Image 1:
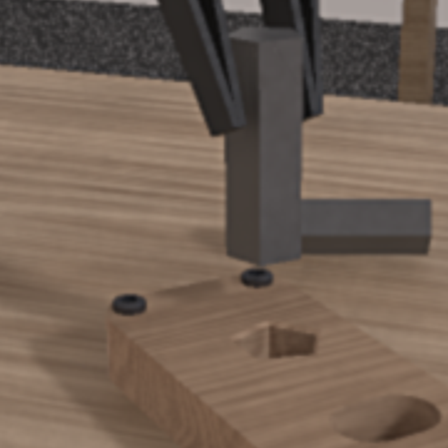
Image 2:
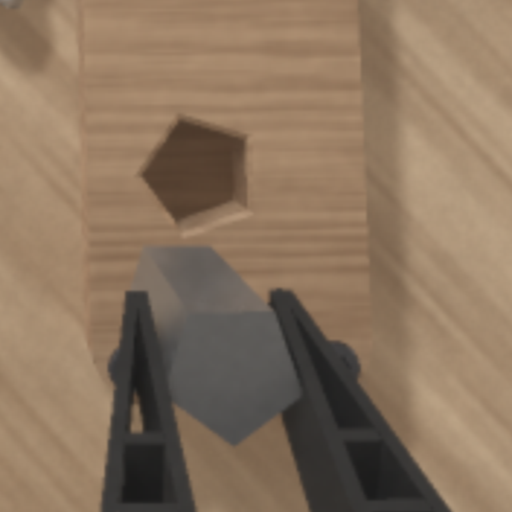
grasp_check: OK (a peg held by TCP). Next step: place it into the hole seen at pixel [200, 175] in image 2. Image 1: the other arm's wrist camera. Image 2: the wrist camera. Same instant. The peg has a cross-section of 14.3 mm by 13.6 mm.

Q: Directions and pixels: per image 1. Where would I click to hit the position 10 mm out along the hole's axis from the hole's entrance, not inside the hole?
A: [278, 289]

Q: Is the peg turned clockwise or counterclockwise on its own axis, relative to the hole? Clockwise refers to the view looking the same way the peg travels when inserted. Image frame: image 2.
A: counterclockwise

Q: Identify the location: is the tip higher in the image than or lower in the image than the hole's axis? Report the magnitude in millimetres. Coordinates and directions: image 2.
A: 14.3 mm lower

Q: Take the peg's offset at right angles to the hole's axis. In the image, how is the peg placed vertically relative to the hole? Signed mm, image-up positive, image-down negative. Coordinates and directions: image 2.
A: -14.3 mm

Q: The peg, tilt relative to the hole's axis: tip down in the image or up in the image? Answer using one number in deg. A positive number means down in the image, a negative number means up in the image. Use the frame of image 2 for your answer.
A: -1.5

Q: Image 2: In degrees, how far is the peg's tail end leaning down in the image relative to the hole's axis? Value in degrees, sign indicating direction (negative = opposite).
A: 1.5

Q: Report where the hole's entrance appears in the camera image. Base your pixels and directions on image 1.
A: [278, 339]

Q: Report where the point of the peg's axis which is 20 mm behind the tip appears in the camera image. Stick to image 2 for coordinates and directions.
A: [200, 325]

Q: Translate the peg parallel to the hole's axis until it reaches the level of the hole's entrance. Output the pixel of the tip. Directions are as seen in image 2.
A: [165, 278]

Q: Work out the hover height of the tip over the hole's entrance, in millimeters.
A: 11.3

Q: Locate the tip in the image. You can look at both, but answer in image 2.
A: [177, 292]

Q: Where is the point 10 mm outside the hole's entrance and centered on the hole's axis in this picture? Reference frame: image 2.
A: [212, 182]

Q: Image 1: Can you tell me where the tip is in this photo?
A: [264, 253]

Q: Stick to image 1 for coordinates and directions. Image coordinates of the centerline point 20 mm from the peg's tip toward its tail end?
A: [264, 151]

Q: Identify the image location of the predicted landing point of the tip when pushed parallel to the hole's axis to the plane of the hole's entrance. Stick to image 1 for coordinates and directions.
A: [264, 307]
